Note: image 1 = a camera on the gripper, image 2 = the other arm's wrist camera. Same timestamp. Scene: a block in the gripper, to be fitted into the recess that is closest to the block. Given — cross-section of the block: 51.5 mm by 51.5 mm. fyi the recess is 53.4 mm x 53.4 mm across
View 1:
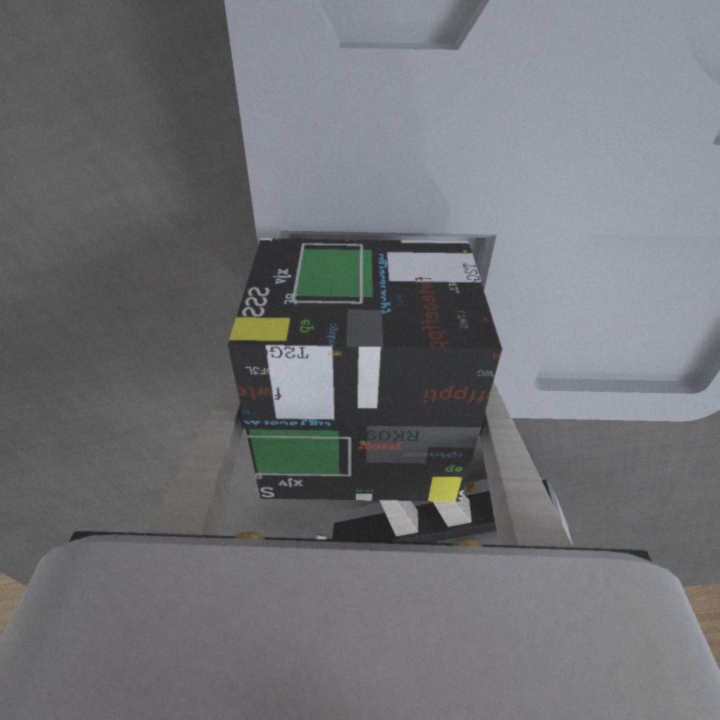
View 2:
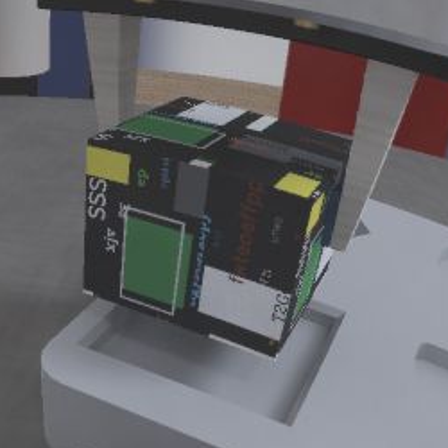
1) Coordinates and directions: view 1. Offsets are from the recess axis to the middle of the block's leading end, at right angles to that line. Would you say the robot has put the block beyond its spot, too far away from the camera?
No

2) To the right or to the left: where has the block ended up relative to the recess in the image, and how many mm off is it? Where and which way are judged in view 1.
To the left, 6.0 mm

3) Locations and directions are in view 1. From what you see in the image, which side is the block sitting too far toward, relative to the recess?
The left

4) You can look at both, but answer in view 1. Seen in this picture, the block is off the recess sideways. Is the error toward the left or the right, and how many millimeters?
Toward the left, 6.0 mm
